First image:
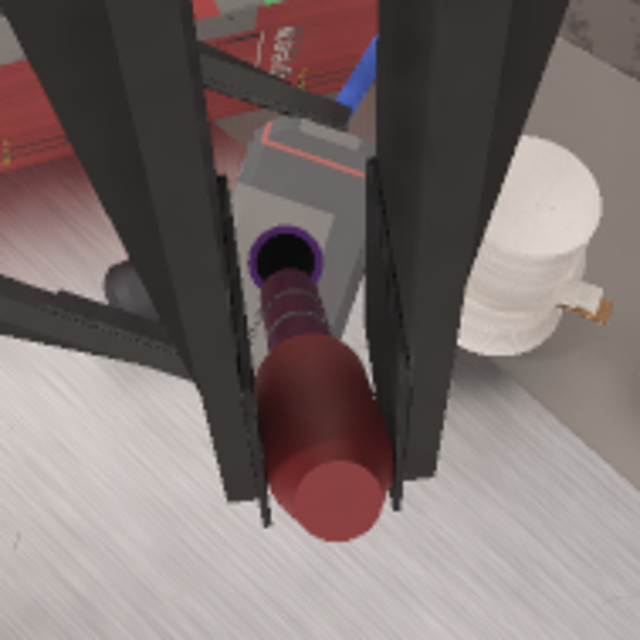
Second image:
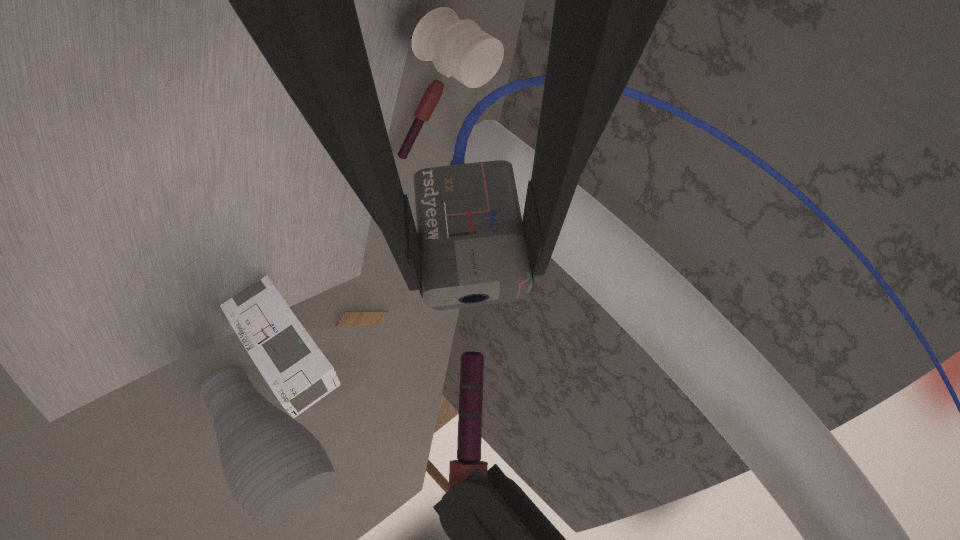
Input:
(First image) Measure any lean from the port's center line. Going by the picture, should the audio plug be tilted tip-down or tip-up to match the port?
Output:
tip-down

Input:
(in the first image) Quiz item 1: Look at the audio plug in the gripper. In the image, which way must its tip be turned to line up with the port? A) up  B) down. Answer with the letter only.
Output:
B

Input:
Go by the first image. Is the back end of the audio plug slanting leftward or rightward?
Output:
It slants rightward.

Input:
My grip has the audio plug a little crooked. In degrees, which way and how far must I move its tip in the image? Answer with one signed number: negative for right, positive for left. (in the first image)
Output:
-2°

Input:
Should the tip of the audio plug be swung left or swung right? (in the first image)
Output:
It should be swung right.

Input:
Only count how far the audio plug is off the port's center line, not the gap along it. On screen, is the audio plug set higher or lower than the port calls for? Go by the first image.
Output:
lower

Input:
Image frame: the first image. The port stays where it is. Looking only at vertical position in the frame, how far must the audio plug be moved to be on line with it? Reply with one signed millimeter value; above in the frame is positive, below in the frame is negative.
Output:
+2.3 mm
